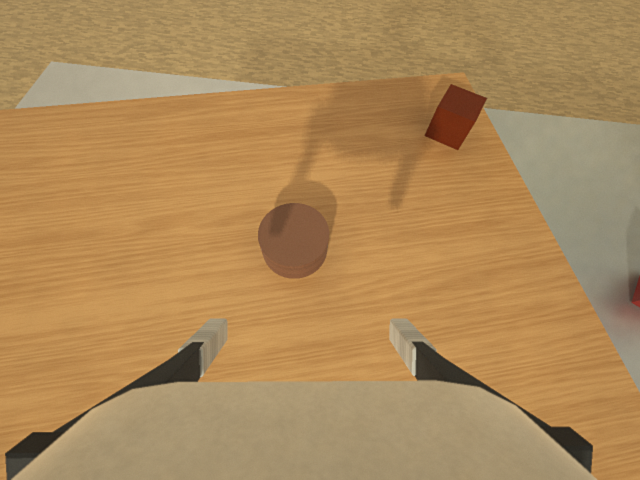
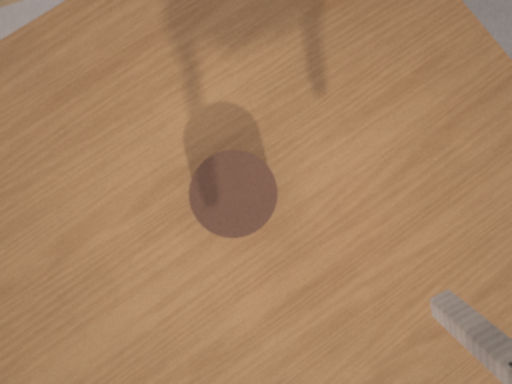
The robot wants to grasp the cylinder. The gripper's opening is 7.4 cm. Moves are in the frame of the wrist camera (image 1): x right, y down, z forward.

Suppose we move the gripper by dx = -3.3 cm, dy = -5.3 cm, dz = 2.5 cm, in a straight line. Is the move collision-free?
Yes.

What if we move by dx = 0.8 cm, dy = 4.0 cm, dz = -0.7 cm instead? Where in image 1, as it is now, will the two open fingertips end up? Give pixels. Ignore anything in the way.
[240, 428] and [410, 426]

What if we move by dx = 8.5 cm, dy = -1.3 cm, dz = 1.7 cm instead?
[405, 294] and [547, 294]

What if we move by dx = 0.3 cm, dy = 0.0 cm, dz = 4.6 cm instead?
[255, 307] and [377, 307]

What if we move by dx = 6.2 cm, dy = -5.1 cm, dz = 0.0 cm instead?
[363, 216] and [523, 218]

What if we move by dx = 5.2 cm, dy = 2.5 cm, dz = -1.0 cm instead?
[343, 395] and [514, 394]

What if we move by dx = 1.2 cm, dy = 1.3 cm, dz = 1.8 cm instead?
[261, 344] and [404, 344]
